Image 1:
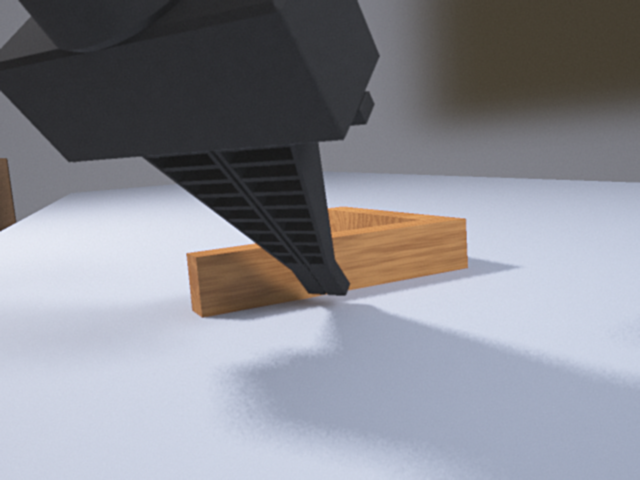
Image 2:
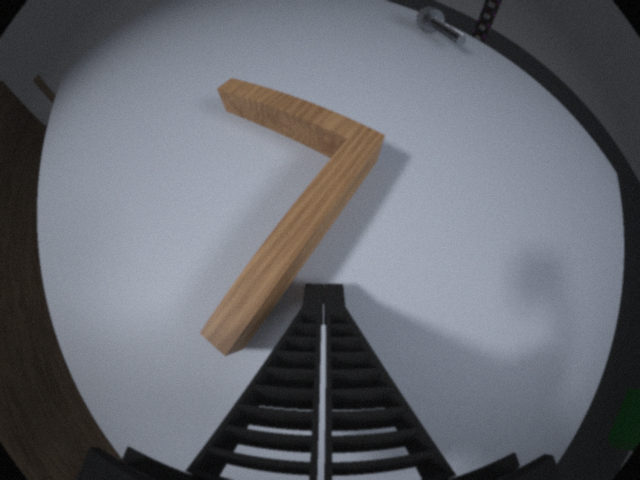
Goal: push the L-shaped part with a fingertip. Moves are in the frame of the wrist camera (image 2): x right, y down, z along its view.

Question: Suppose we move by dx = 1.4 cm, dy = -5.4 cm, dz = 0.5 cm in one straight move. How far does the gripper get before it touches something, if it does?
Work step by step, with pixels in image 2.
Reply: Path of the gripper's tip: (324, 288) to (350, 186)
Height above the table: 0.7 cm to 1.9 cm
After 2.7 cm, a finger hits the L-shaped part at (318, 234).
Answer: About 2.7 cm

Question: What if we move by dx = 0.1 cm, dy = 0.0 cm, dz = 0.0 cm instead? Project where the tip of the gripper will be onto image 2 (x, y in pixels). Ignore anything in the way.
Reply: (326, 288)

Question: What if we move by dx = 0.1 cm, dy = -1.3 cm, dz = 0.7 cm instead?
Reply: (326, 262)

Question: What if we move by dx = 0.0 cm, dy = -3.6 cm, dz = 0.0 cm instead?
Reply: (324, 219)
